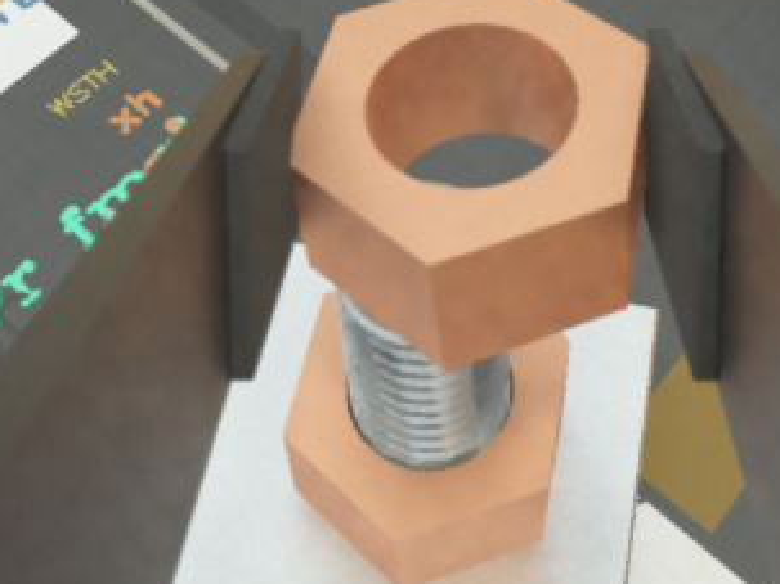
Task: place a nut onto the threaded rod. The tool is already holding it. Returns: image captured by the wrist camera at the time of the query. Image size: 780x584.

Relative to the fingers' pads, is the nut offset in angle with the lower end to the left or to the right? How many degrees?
4° right
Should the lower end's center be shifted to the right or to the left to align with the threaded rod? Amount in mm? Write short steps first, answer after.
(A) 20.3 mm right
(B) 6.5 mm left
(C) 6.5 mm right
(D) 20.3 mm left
Lower end at [483, 211], threaded rod at [422, 257]
Gap along the axis ≈ 9.0 mm
Pushed straight on, it lands at [483, 255]
Its miss has a component of 60.5 px to the right
Scale that way ≈ 9.33 px/mm
Offset = 60.5 / 9.33 = 6.5 mm
Answer: B
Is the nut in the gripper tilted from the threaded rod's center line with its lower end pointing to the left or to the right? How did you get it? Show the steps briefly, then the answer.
Lower end at [483, 211]
10 mm back along its center line: [476, 148]
If it were straight, that would be at [483, 158]
The difference has a component of 6.8 px to the left
At about 10.16 px/mm, that's 6.8 / 10.16 = 0.7 mm
Its rear end leans asin(0.7 / 10) = 4° that way, so its lower end points to the right
Answer: right
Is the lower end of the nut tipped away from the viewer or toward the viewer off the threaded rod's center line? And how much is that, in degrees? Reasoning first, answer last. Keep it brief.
If it were straight, the nut would be seen about 30° from end-on
It's seen about 37° from end-on
Its rear end leans 37 - 30 = 7° away from the viewer, so its lower end points toward the viewer
Answer: 7° toward
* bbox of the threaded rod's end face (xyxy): [339, 183, 507, 337]
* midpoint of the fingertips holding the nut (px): [473, 121]
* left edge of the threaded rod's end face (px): [338, 259]
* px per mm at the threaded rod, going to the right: 9.3
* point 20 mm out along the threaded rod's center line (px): [417, 153]
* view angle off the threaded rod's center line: 29°
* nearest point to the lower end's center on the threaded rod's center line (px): [420, 213]
